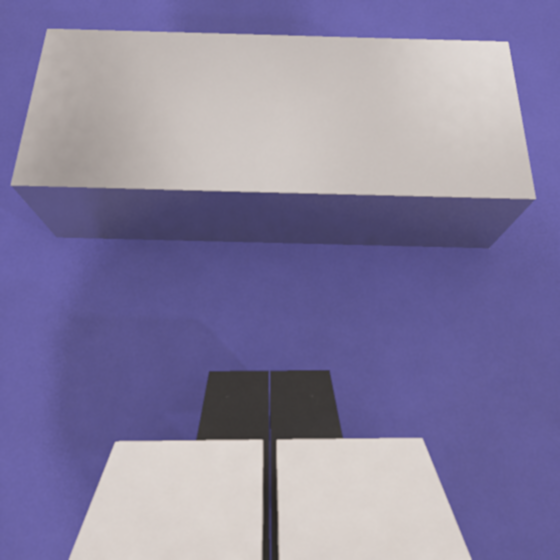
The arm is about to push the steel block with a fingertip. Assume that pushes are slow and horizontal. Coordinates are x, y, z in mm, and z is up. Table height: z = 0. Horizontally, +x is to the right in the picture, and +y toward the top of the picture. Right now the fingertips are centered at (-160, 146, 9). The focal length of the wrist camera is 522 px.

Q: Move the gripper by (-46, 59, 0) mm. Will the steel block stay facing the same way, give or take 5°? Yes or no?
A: No
